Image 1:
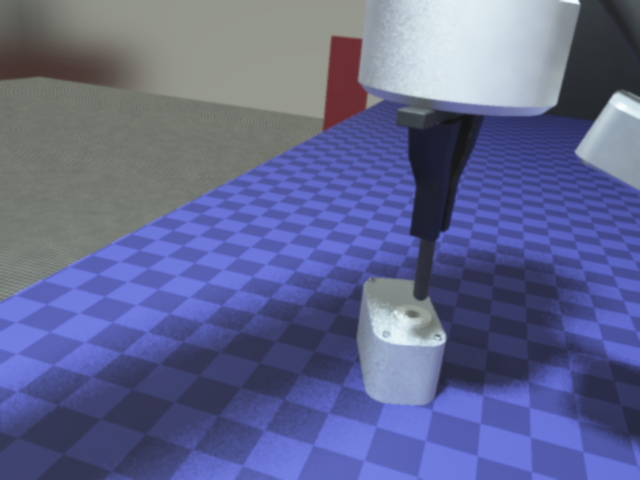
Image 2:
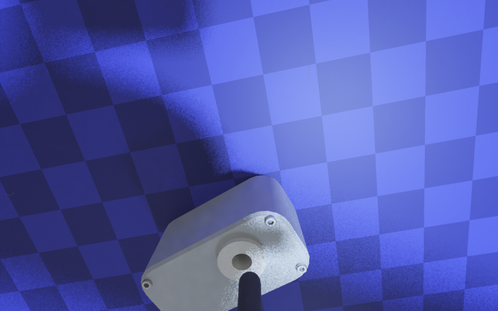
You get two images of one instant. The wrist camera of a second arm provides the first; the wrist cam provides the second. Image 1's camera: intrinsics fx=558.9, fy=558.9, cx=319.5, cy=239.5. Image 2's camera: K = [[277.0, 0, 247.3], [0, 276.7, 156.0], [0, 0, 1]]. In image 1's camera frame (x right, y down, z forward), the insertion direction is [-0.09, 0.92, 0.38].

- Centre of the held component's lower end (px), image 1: (419, 300)
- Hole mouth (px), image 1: (412, 314)
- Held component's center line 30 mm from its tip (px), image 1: (427, 244)
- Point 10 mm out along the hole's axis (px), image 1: (415, 296)
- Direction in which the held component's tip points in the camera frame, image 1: [-0.06, 0.93, 0.36]
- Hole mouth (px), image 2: (241, 262)
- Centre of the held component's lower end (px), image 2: (249, 275)
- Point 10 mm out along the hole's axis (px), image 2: (241, 281)
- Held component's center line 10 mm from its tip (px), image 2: (249, 299)
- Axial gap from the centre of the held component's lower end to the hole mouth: 10 mm
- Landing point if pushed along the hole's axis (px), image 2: (249, 255)
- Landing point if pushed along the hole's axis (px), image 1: (416, 318)
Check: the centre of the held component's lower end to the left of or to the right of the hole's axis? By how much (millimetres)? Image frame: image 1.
Right, 2 mm
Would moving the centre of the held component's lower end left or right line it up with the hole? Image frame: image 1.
Left
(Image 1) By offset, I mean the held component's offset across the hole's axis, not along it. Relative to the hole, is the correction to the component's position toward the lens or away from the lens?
Away from the lens
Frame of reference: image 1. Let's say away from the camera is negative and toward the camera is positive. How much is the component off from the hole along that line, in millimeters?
+4 mm
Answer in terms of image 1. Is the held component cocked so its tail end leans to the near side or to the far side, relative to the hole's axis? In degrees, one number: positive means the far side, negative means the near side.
1
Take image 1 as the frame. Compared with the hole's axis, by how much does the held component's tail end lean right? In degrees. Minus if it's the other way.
-2
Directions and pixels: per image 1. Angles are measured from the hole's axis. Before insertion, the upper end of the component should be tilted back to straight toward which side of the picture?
Right
